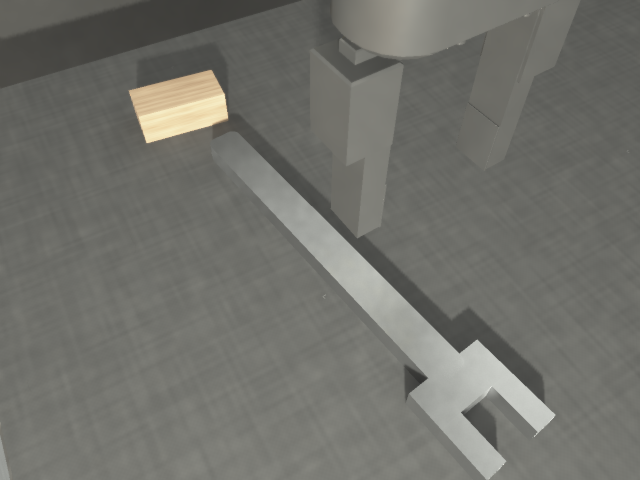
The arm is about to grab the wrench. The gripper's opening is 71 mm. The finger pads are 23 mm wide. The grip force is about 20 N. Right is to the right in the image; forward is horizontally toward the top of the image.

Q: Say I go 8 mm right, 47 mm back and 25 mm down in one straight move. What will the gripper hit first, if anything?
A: Nothing
